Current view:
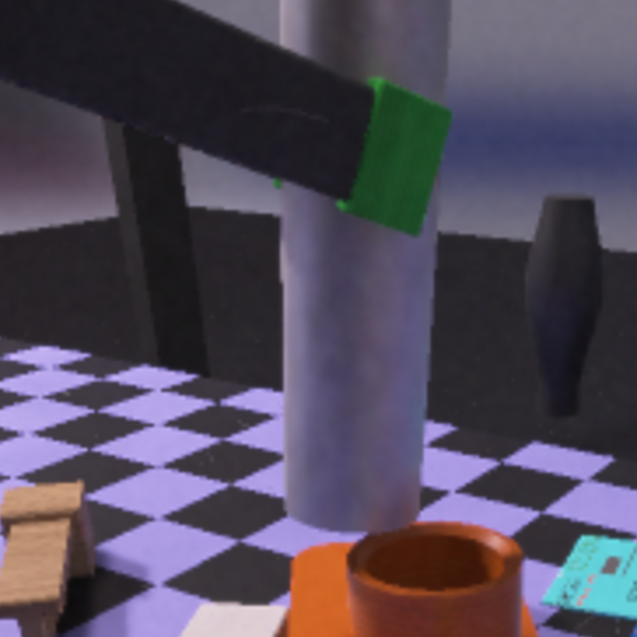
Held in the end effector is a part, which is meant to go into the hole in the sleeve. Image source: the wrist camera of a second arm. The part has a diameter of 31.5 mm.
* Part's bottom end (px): (352, 508)
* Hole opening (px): (435, 555)
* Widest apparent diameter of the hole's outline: 140 px
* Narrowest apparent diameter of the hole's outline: 59 px
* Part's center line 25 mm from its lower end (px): (355, 401)
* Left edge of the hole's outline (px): (365, 557)
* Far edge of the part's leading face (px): (353, 486)
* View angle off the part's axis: 69 degrees
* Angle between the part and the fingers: 75 degrees
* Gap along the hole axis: 9 mm
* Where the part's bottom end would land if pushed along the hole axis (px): (354, 542)
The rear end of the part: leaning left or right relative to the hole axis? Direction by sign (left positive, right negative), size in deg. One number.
-5
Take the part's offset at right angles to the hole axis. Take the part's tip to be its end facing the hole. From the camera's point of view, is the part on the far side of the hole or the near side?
The far side
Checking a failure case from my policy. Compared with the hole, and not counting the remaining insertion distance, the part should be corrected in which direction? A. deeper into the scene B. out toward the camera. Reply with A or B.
B
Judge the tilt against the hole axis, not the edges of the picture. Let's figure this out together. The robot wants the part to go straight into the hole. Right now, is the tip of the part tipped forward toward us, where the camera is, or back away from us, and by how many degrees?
Forward toward us, 2 degrees.
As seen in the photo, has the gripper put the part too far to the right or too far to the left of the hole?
It has put it too far to the left.
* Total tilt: 5 degrees
